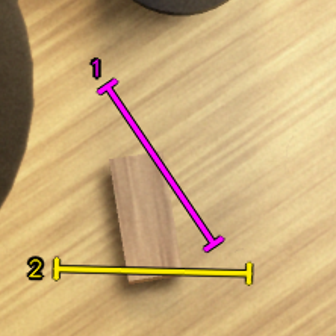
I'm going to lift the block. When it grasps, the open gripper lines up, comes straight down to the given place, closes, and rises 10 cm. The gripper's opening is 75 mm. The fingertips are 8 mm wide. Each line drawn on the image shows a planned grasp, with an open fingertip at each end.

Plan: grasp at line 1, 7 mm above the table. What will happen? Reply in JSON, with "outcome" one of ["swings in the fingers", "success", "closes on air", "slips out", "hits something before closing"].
{"outcome": "slips out"}
